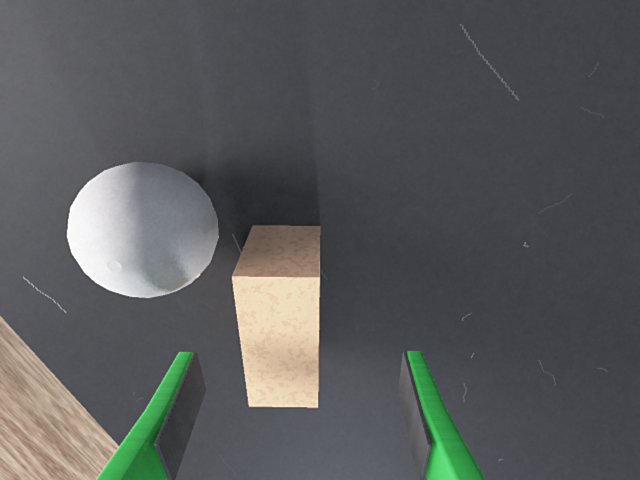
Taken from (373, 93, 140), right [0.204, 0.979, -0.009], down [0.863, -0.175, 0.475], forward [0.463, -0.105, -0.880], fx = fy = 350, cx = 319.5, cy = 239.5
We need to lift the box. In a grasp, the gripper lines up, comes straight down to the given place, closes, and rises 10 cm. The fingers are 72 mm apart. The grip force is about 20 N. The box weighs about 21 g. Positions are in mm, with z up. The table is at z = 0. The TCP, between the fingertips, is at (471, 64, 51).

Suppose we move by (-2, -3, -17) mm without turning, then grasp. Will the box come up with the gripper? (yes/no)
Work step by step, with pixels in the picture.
Open fingertips: (205, 335) and (383, 334)
Their height above the table: 34 mm
Way in: clear.
The fingers overlap it by 7 mm from their tips.
Width at the pads: 30 mm
Once gripped, the pads press on it head-on.
Weight: about 21 g
Center of mass: (285, 315), 2 mm horizontally from the middle of where it's gripped
The pads can hold that.
Answer: yes
